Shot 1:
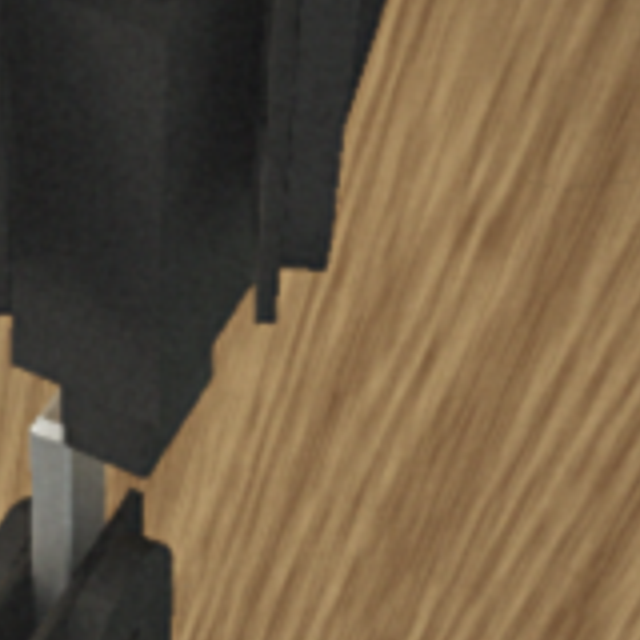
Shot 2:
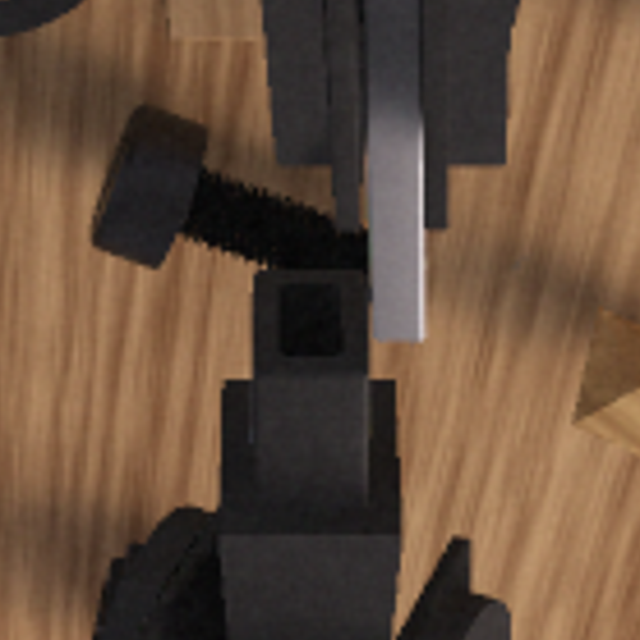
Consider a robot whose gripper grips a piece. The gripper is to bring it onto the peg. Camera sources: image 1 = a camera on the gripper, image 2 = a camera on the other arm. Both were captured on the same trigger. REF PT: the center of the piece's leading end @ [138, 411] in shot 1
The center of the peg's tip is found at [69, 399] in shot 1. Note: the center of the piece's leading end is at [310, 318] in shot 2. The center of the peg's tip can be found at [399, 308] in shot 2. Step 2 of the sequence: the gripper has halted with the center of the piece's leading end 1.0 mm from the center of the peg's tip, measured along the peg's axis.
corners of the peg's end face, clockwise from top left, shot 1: [73, 368], [102, 378], [65, 431], [36, 420]
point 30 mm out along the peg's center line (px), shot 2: [406, 604]
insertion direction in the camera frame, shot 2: [0.00, -0.66, -0.75]
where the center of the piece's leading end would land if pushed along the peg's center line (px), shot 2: [309, 306]
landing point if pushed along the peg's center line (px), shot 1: [138, 421]

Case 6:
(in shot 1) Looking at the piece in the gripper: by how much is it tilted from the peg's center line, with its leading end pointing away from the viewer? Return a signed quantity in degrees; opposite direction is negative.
+8

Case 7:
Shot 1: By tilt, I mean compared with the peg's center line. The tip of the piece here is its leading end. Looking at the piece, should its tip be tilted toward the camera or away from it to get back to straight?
toward

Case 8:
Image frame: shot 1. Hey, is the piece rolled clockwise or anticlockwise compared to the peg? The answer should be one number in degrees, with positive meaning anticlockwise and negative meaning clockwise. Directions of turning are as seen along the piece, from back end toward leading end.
-3

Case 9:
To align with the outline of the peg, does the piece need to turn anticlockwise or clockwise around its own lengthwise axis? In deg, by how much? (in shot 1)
3° anticlockwise

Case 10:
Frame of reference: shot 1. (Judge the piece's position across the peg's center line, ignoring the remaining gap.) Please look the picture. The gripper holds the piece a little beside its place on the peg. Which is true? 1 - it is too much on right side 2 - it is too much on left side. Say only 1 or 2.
1

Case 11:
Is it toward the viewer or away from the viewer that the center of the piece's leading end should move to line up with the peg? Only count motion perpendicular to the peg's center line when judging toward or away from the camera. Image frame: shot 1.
away

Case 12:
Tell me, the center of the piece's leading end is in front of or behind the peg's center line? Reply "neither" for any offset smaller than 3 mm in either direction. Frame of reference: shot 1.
neither

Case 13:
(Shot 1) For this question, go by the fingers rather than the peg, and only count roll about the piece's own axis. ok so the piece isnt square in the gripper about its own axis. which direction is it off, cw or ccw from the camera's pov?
cw

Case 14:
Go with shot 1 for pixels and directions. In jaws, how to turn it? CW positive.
-26°
